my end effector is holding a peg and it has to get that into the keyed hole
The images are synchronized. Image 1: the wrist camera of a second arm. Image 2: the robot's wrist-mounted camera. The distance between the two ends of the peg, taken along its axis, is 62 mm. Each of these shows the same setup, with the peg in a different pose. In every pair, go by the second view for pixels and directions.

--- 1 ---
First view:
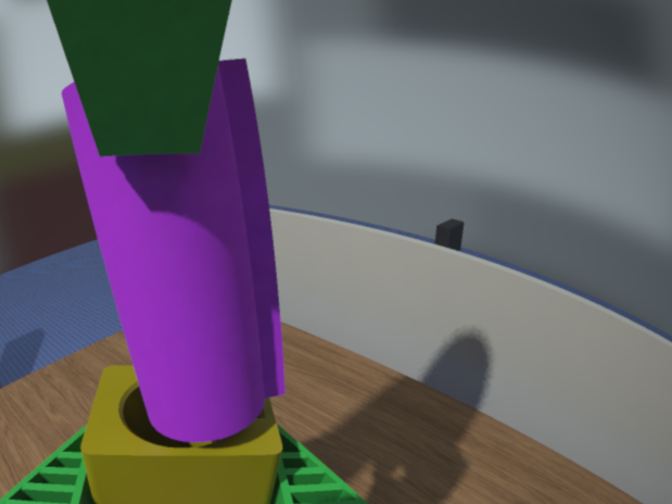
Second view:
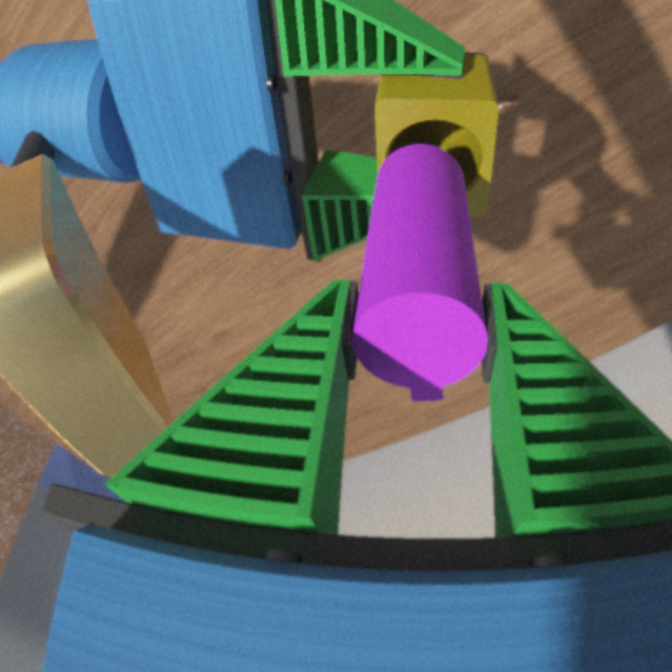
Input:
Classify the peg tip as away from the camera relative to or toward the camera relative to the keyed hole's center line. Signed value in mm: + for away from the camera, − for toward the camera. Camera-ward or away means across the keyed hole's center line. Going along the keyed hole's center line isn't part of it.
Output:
+4.9
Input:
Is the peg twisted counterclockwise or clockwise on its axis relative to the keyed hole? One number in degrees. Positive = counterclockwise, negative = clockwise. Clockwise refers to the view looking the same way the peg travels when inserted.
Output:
+5.8
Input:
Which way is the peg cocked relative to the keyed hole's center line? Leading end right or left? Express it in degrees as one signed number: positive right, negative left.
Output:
-0.7
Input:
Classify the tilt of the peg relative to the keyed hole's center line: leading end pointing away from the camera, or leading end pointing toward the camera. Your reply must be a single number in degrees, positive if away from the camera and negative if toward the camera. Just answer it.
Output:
+10.4
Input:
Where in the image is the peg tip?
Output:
[420, 184]

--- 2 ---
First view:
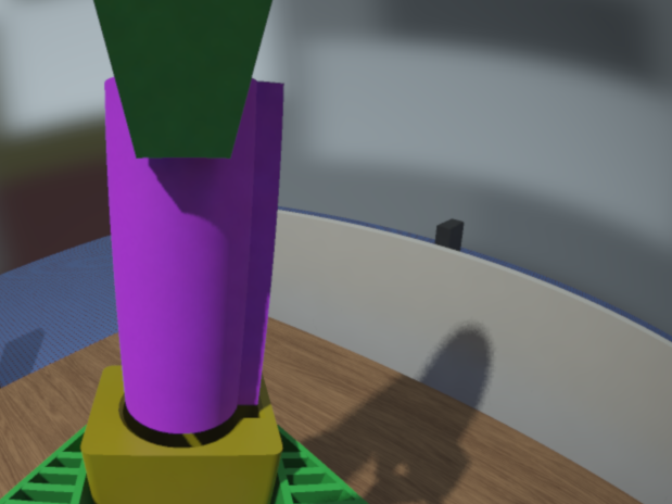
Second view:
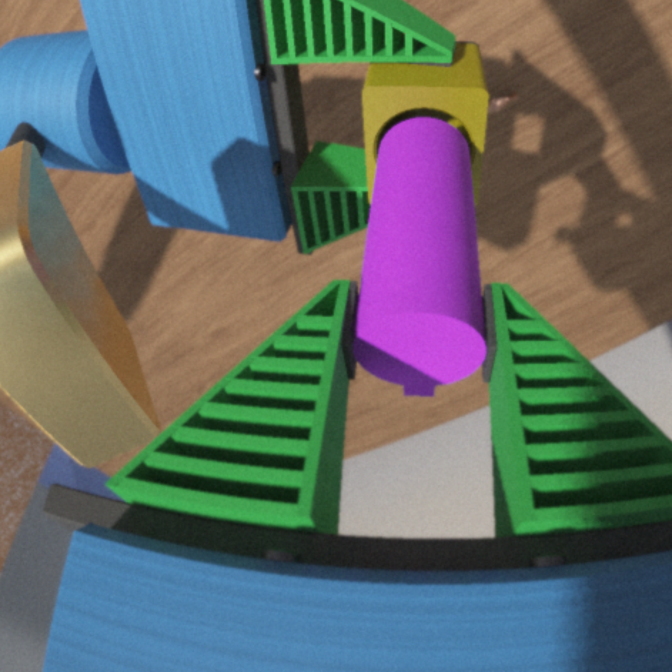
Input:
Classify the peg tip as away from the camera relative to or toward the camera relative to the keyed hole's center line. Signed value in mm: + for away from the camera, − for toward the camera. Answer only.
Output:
0.0
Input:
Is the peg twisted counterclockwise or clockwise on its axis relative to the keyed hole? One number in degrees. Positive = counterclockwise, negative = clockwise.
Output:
0.0
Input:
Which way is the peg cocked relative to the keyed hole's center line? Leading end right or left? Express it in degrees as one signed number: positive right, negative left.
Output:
0.0
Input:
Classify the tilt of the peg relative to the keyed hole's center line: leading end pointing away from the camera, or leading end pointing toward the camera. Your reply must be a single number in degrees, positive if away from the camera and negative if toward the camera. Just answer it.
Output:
0.0
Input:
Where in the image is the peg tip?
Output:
[424, 156]

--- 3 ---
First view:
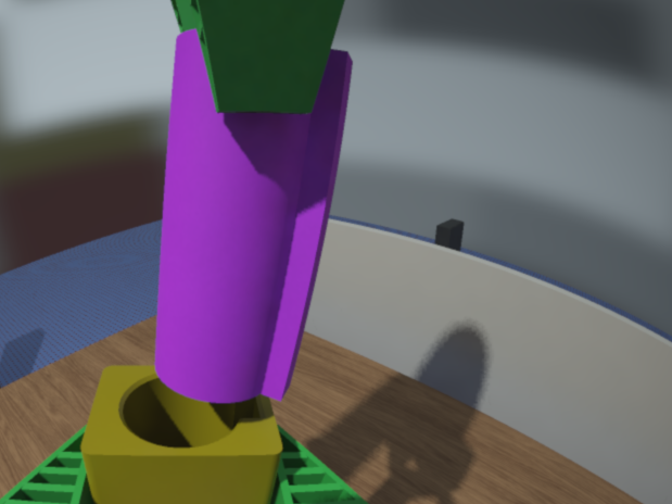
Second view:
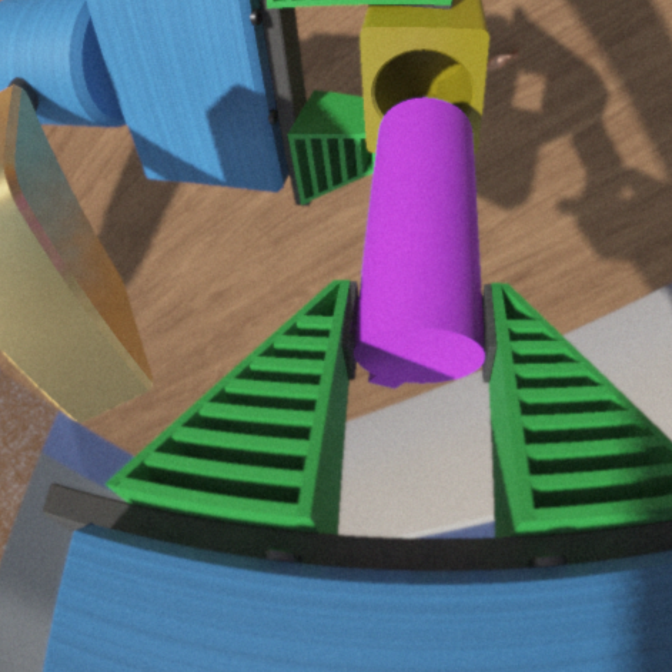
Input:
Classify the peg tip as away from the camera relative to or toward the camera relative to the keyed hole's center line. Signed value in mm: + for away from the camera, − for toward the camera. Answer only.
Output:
+6.5
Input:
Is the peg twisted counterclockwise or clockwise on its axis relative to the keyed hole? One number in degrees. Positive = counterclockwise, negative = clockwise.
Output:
-28.9
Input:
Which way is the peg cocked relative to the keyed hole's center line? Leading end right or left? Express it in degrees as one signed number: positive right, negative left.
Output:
+0.3
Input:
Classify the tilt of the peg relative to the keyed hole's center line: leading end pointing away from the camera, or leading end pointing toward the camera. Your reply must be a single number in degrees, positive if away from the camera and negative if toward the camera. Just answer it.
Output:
-4.4
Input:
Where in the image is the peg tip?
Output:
[425, 135]

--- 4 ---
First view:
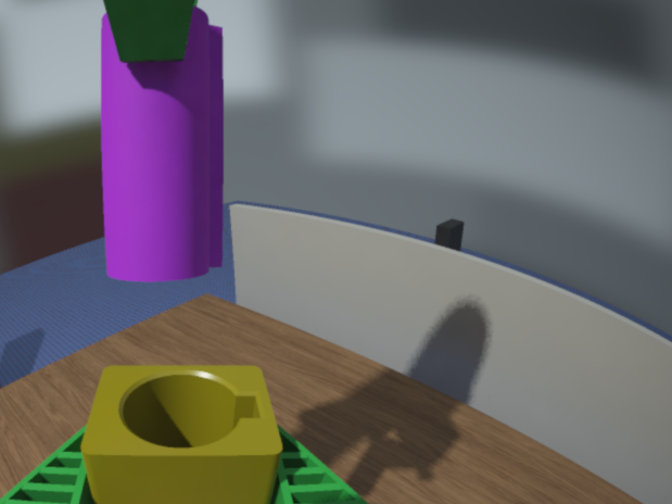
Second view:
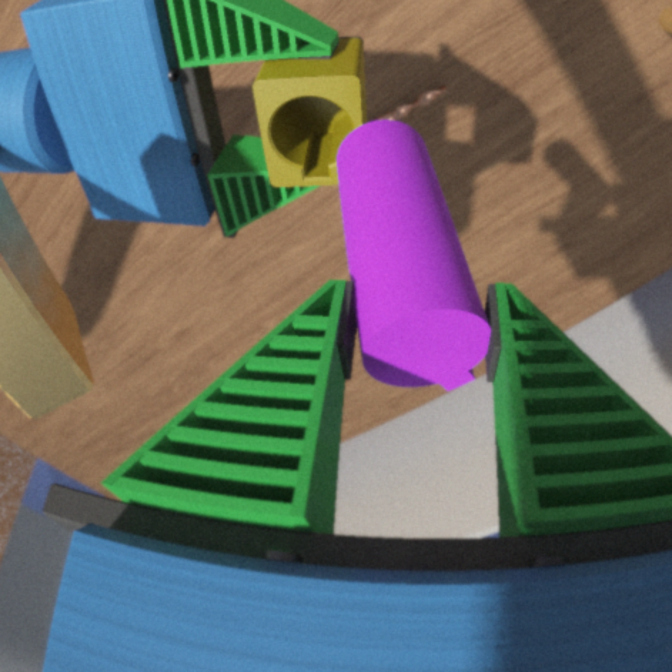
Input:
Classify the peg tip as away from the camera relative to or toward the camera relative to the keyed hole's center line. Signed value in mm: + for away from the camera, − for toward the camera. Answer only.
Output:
-9.3
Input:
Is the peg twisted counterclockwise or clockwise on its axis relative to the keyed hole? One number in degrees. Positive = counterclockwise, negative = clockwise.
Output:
+27.1
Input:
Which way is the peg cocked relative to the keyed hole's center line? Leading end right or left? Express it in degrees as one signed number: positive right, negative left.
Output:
-7.3
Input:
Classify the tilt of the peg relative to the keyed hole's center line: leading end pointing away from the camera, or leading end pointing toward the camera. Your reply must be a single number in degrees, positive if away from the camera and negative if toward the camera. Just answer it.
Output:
+1.6
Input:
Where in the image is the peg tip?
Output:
[382, 159]

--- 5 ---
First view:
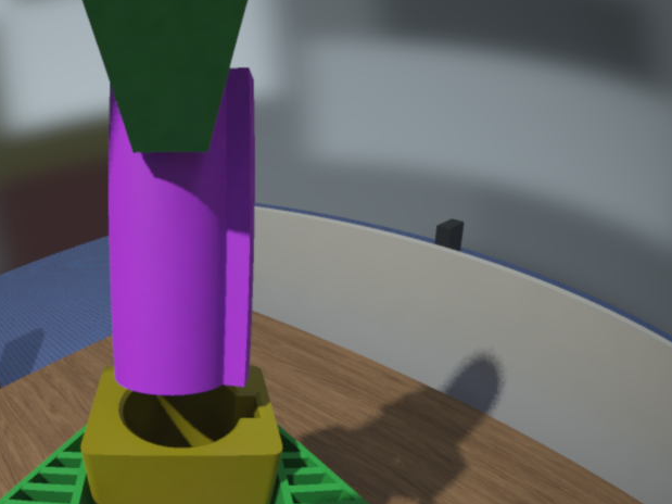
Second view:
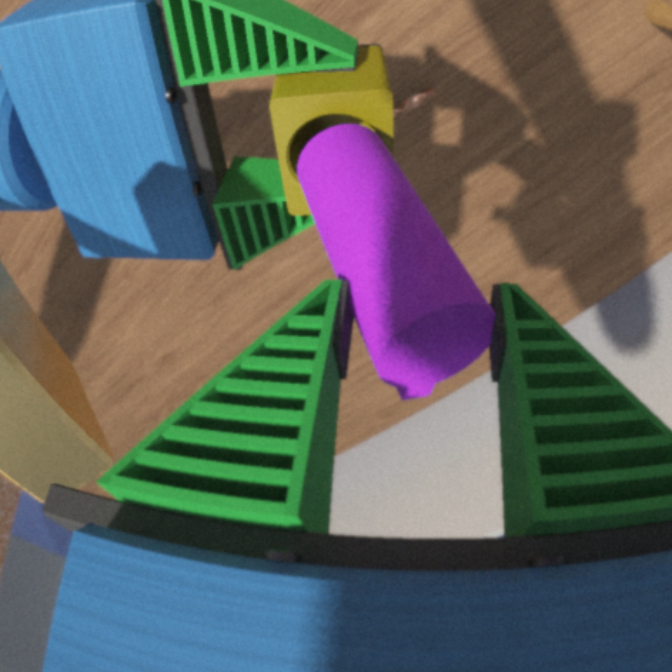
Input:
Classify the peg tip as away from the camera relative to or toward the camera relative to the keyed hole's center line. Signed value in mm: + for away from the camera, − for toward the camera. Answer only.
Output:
-2.1
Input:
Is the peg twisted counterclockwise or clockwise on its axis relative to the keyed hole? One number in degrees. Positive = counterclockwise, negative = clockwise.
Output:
-17.2
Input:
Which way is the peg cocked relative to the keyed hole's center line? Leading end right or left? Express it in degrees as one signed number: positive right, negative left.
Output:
-14.5
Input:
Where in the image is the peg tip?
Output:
[342, 164]

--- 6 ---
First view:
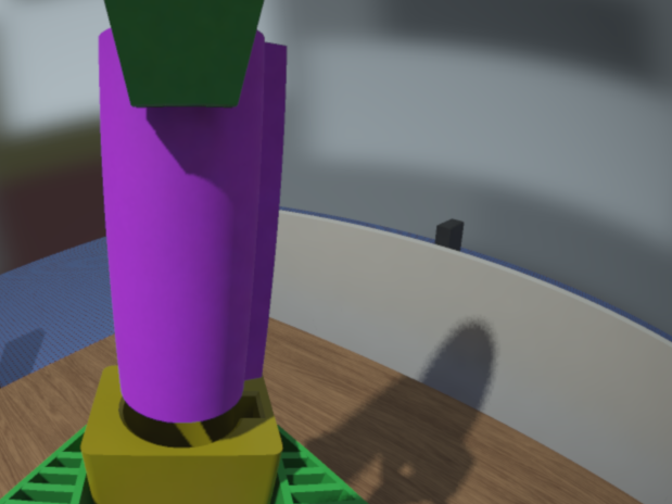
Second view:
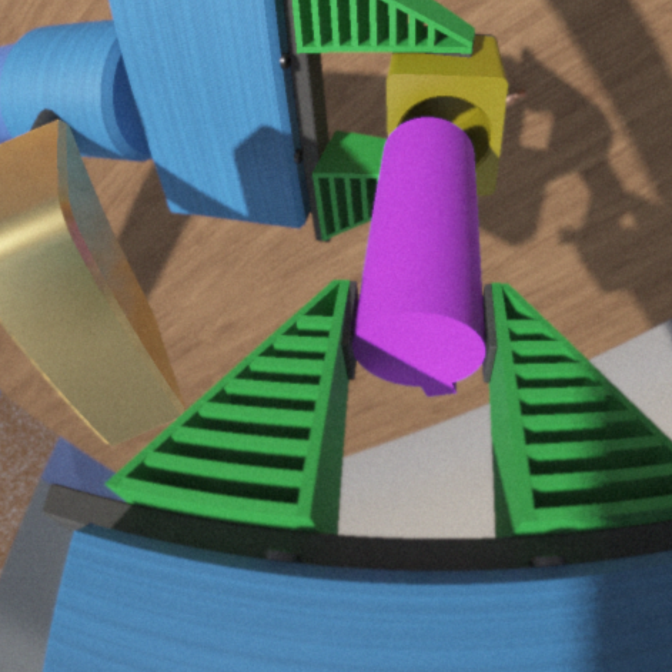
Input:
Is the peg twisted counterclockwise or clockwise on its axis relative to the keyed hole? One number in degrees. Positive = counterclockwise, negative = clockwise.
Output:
+17.5
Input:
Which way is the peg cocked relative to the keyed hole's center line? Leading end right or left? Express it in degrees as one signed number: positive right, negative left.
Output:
+0.7
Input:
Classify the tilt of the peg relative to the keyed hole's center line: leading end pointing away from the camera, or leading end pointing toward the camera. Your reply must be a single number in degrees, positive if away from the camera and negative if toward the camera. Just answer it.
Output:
0.0
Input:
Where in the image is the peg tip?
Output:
[428, 156]
